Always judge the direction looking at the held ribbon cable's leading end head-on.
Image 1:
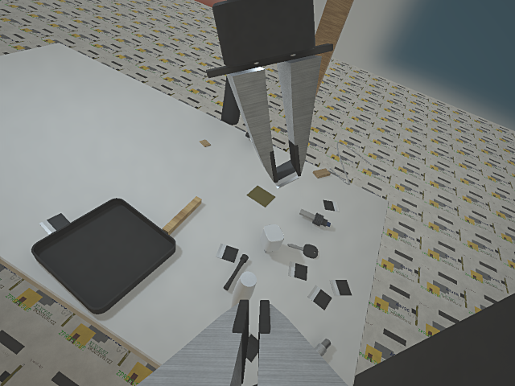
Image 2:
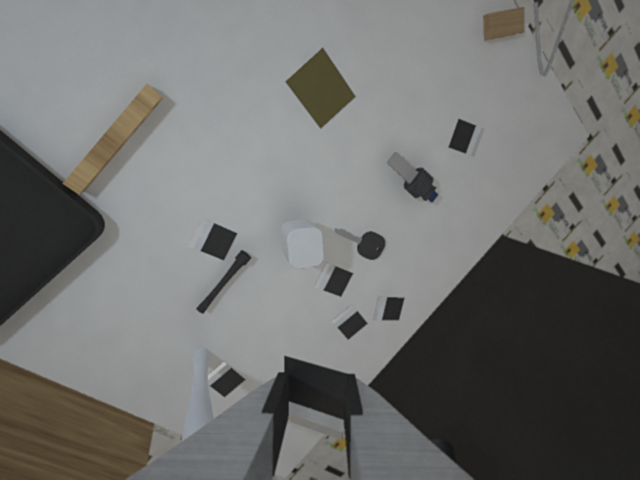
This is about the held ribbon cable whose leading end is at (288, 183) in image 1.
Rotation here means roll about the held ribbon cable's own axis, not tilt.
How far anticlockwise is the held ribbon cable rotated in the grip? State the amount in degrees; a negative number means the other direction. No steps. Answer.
21
